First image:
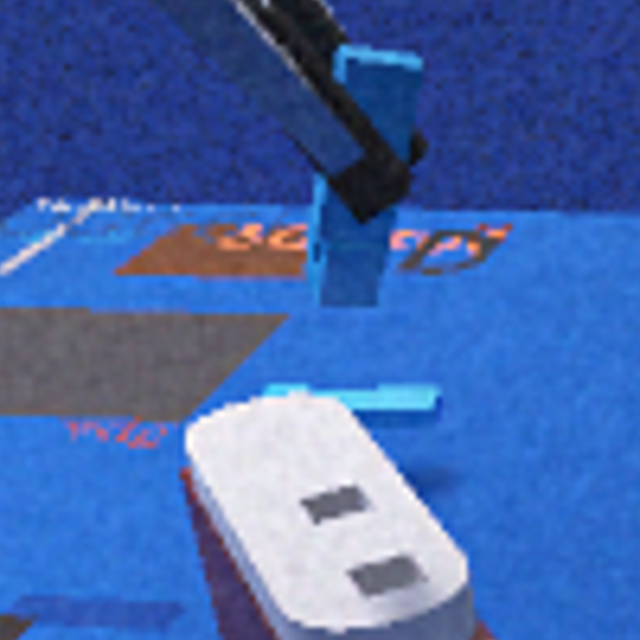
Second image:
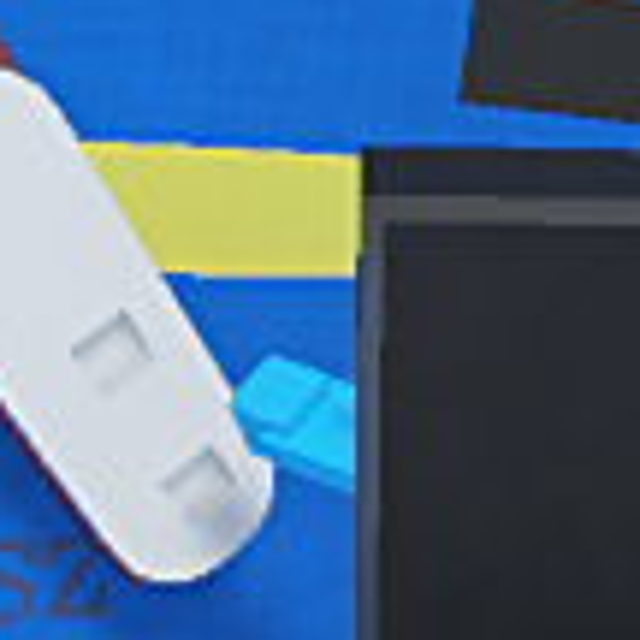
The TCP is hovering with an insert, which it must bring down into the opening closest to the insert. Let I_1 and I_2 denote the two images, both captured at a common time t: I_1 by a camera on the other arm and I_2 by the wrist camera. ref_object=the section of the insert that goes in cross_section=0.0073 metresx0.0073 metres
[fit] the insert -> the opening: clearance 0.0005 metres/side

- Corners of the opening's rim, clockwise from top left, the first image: (297, 498), (358, 483), (376, 508), (314, 524)
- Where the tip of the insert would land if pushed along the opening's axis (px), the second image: (149, 328)
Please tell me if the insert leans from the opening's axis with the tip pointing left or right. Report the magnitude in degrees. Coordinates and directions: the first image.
Left, 18°
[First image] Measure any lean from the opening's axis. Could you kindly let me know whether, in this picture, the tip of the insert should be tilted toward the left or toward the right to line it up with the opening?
The tip should be tilted toward the right.
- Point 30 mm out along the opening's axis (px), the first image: (294, 288)
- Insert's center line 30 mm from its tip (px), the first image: (380, 64)
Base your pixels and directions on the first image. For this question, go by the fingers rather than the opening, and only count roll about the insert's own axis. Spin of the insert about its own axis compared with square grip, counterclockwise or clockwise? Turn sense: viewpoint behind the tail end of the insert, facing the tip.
Counterclockwise
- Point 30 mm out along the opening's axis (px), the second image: (224, 442)
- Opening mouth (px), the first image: (337, 503)
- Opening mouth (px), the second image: (113, 355)
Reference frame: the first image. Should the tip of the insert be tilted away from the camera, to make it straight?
No
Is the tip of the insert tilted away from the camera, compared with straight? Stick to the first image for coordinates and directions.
Yes
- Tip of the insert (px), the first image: (339, 293)
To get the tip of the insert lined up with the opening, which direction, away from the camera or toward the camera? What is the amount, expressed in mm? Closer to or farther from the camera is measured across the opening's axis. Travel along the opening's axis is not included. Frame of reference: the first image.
Toward, 1.1 mm
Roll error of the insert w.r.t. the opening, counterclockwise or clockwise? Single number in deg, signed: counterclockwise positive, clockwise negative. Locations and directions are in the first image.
-1
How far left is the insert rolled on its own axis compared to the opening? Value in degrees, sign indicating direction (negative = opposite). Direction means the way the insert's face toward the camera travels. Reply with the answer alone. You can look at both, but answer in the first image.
1
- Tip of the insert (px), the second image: (257, 404)
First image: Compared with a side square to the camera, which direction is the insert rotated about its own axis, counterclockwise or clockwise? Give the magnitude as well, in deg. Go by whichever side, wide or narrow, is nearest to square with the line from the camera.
Hard to tell from this view: probably between 11° clockwise and 39° counterclockwise. I'd look again from closer, or from another side.
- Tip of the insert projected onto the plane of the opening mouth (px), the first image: (376, 493)
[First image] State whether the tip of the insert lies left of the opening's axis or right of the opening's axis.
Right
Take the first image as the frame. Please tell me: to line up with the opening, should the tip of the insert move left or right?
Left
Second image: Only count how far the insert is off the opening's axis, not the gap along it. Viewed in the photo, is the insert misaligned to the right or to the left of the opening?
Right
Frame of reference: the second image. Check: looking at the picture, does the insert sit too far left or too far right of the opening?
Too far right
